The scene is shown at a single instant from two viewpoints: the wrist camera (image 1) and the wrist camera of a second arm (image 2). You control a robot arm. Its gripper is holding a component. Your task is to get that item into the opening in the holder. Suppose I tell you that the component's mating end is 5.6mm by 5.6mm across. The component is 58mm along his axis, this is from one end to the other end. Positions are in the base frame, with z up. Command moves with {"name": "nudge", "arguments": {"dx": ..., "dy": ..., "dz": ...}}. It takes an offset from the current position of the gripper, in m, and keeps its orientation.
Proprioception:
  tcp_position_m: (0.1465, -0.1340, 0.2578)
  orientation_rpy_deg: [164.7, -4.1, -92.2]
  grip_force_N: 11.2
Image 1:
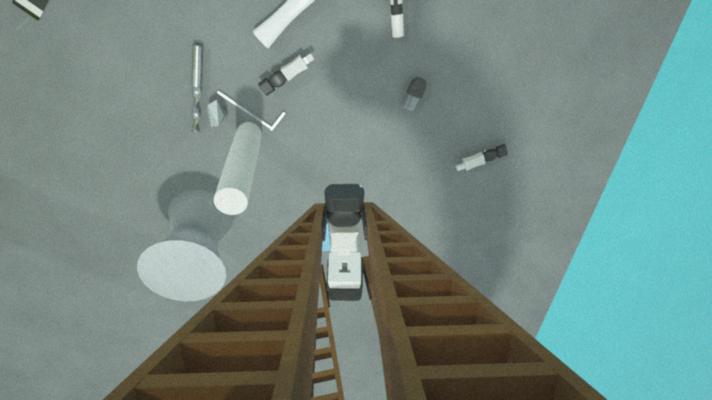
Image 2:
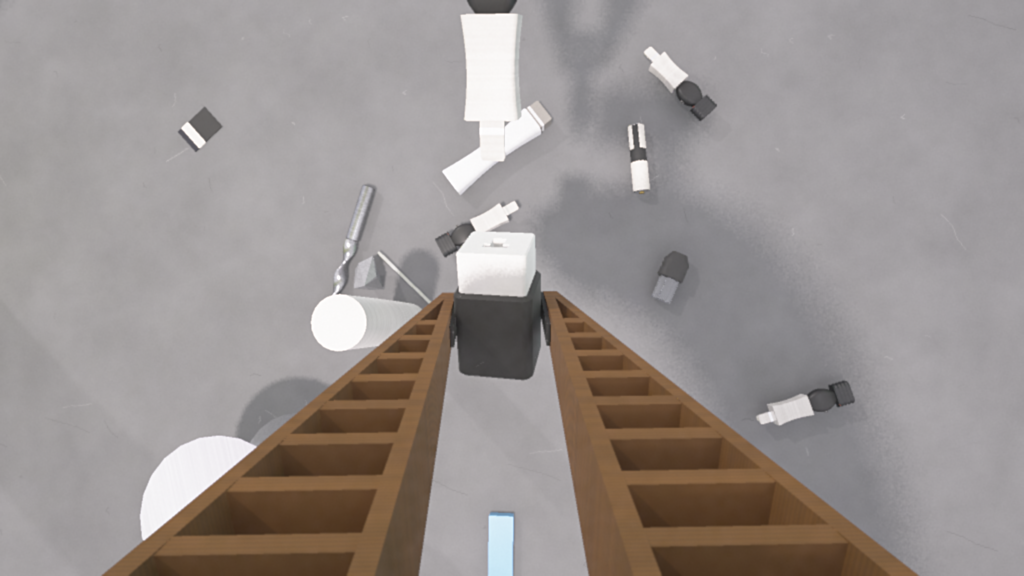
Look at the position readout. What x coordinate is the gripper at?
0.1465 m
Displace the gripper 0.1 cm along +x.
{"name": "nudge", "arguments": {"dx": 0.0010, "dy": 0.0000, "dz": 0.0000}}
